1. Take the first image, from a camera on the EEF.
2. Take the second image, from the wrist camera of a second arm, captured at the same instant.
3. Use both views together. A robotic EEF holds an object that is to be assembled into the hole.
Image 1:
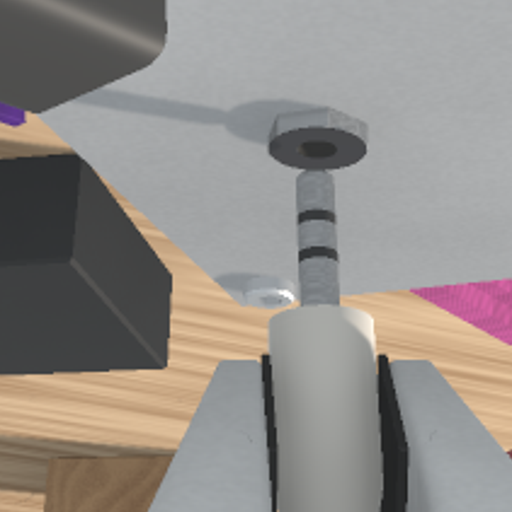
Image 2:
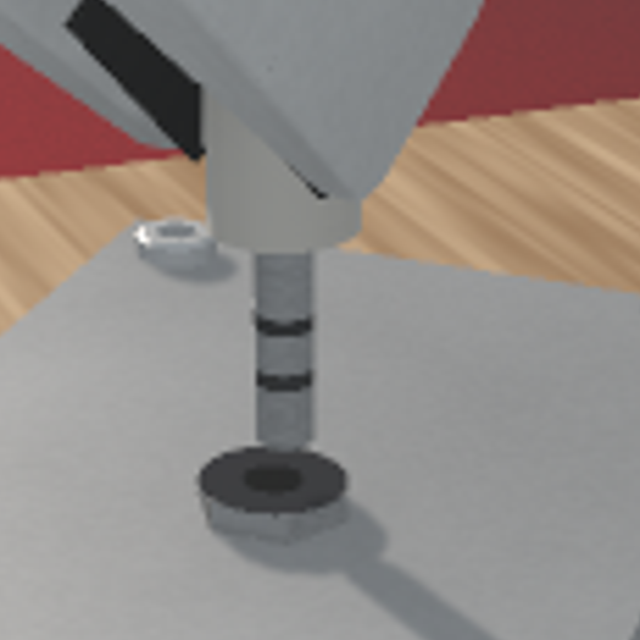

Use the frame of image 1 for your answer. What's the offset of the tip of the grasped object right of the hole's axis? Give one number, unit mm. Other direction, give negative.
-0.3
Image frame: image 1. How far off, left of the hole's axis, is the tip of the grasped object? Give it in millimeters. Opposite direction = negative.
0.3
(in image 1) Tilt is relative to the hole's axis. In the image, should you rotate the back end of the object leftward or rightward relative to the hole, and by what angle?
Leftward, 2°
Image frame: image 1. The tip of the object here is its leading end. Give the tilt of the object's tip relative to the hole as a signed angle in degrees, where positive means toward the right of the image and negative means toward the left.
-2°
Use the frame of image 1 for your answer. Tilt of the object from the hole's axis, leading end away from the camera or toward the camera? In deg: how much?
0°
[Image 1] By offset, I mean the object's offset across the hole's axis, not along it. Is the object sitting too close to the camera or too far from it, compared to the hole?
Too far
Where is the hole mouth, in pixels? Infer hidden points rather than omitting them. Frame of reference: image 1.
(317, 149)
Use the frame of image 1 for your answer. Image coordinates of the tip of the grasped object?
(314, 174)
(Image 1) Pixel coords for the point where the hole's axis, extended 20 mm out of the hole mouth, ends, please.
(317, 363)
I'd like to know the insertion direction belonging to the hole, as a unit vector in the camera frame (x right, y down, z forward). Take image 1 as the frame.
[0.04, -0.83, 0.55]
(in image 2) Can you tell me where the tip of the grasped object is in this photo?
(285, 444)
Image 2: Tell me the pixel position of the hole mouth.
(273, 479)
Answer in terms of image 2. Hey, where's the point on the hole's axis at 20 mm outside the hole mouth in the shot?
(280, 169)
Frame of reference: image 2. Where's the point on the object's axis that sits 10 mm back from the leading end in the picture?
(284, 290)
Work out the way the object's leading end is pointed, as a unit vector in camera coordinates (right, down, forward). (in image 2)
[0.01, 0.94, 0.33]
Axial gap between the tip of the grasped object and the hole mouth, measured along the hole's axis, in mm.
2.2 mm
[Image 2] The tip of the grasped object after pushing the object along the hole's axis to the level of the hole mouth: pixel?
(284, 476)
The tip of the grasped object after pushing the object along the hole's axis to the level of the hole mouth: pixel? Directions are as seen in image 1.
(314, 152)
